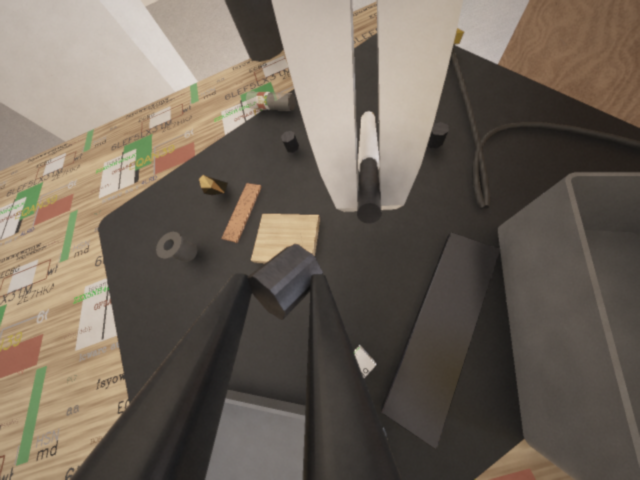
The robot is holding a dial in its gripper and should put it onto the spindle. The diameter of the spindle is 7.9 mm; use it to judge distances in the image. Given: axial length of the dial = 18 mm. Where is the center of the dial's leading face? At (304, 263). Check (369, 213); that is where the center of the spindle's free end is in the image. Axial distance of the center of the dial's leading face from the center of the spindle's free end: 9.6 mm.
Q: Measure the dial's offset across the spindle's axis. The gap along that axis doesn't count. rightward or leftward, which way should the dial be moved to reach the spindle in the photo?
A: rightward

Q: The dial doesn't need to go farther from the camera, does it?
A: No, it doesn't.

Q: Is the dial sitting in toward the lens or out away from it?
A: out

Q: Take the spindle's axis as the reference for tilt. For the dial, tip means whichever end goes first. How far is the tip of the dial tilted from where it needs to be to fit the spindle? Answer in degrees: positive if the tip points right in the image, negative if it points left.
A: +29°

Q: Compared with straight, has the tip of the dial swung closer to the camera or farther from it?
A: closer

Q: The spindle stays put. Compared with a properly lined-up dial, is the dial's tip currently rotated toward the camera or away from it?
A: The tip is rotated 2° toward the camera.

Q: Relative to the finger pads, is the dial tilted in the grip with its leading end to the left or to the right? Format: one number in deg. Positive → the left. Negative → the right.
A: -38
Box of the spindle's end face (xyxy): [356, 203, 381, 223]
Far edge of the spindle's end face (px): (366, 223)
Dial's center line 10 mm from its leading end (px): (283, 281)
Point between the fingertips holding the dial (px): (280, 282)
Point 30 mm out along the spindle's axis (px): (370, 291)
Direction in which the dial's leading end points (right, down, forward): [0.62, -0.52, 0.59]
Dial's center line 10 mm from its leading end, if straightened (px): (297, 286)
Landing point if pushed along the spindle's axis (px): (309, 245)
